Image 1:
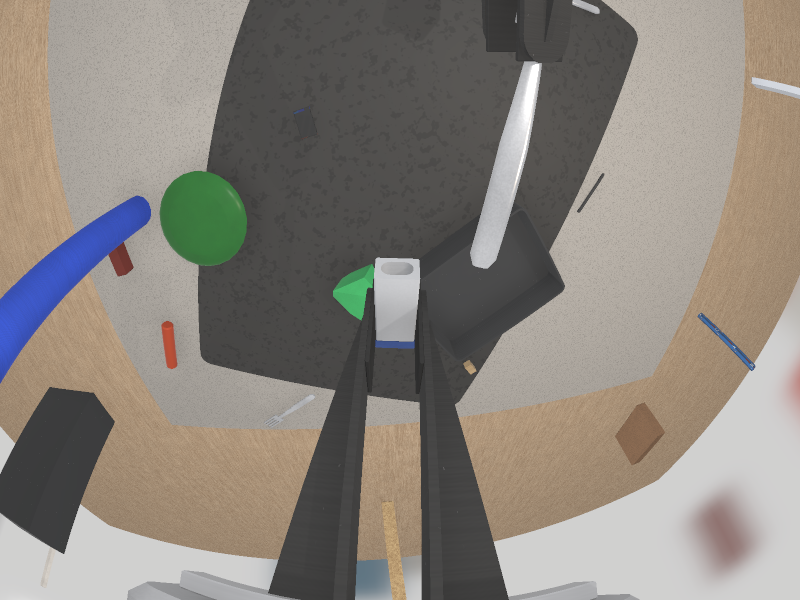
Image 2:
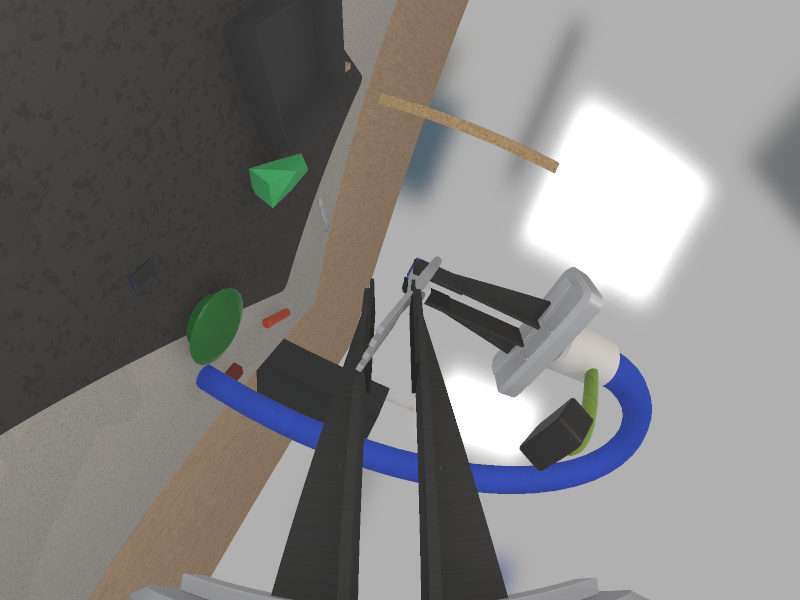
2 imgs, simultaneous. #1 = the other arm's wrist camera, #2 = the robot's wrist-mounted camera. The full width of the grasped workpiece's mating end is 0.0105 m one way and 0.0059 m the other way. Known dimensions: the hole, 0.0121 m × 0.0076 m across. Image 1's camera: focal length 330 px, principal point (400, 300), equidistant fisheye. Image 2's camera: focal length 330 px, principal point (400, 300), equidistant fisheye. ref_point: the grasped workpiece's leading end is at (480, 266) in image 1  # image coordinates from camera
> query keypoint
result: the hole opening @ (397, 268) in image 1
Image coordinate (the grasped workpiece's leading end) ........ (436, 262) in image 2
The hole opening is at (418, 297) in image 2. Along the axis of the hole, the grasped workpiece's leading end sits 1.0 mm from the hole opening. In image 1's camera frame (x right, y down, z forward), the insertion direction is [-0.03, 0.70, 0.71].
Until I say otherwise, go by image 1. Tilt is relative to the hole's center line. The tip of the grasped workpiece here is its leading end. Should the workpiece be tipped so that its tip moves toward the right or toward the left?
Its tip should move toward the right.
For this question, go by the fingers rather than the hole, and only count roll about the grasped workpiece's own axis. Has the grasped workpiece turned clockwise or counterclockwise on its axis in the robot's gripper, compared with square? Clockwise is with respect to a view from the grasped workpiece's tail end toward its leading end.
clockwise
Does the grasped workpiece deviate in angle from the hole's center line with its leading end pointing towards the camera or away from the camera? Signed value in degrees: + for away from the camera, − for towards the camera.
-19.0
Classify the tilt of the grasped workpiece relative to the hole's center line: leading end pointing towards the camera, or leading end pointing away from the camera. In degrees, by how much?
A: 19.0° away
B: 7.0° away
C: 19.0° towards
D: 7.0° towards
C
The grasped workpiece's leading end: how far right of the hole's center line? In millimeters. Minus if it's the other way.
+31
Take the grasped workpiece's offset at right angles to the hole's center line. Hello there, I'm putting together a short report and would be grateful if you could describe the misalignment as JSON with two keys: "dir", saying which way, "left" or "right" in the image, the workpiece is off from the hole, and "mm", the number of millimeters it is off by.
{"dir": "right", "mm": 31}
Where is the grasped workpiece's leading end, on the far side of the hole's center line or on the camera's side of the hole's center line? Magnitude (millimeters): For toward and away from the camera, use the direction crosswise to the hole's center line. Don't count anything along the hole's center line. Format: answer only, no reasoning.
far side, 7 mm
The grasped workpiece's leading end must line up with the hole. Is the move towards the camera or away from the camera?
towards
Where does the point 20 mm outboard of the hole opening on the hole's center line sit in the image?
(398, 222)
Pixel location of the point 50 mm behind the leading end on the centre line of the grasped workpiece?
(516, 137)
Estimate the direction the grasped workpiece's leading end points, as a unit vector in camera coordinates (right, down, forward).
[-0.20, 0.87, 0.45]
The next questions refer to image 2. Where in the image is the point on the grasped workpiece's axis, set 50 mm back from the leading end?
(421, 281)
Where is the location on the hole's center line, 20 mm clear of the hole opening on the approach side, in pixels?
(418, 314)
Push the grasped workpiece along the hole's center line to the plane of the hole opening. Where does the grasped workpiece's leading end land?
(436, 261)
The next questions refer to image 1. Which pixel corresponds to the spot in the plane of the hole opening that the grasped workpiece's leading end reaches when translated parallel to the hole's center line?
(479, 268)
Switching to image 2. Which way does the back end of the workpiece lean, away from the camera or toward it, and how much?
Toward the camera, 16.9 degrees.
